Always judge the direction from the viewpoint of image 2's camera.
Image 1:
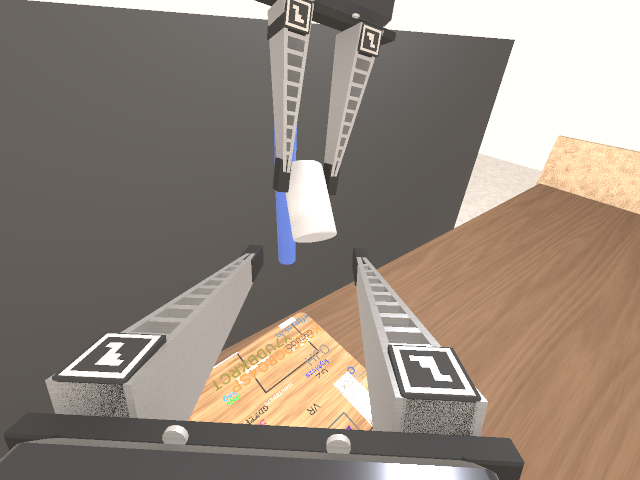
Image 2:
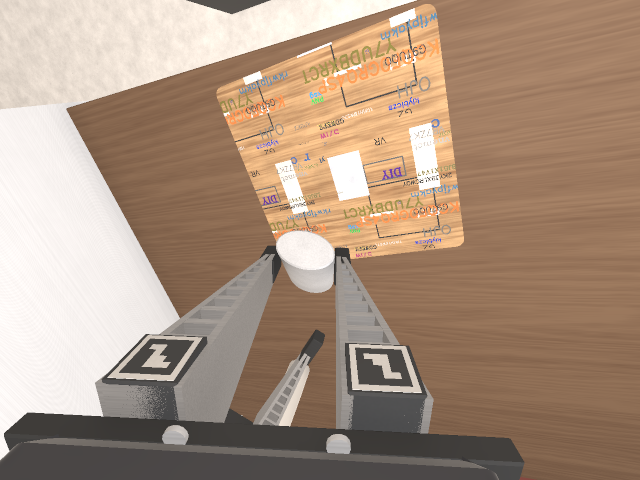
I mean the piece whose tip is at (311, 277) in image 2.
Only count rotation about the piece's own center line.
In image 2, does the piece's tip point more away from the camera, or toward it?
Away
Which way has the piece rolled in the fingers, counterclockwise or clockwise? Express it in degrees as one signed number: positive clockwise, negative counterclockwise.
15.1
